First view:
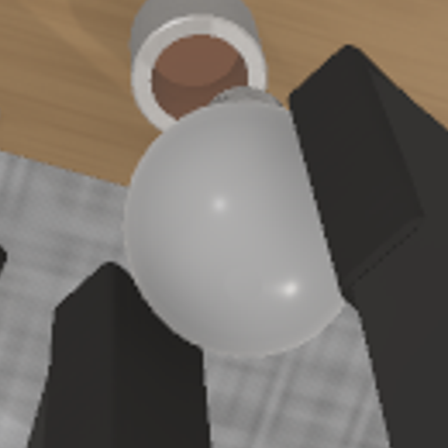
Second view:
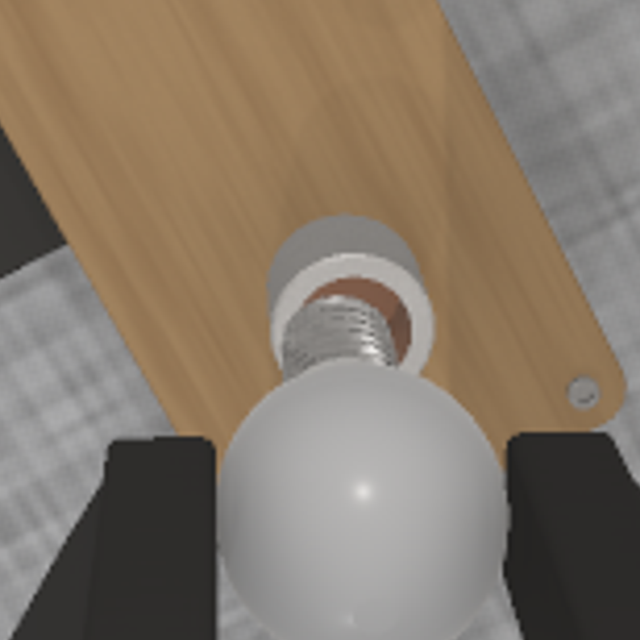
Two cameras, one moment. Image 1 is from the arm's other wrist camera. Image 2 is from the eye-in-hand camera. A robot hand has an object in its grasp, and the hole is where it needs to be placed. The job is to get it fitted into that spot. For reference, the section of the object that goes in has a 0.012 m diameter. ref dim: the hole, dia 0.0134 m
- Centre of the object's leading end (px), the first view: (246, 128)
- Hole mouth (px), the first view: (199, 80)
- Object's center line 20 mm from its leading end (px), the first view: (244, 196)
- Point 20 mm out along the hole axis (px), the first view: (210, 152)
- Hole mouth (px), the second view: (353, 332)
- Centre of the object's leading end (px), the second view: (336, 341)
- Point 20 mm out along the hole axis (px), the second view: (370, 415)
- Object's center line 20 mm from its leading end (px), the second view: (353, 460)
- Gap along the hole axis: 12 mm
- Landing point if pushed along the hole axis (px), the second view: (327, 296)
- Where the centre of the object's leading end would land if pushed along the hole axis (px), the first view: (237, 87)

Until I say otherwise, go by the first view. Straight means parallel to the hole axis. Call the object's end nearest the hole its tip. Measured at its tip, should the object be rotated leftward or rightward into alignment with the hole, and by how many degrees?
Leftward, 5°

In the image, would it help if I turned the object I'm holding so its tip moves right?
No

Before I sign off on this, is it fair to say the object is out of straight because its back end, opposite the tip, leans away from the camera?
No

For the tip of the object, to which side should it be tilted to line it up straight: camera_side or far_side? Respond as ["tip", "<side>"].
["tip", "camera_side"]

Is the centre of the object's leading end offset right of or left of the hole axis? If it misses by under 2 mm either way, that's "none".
Right

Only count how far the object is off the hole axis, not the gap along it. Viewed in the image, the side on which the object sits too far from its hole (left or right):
Right

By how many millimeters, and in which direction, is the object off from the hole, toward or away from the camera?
2 mm away from the camera
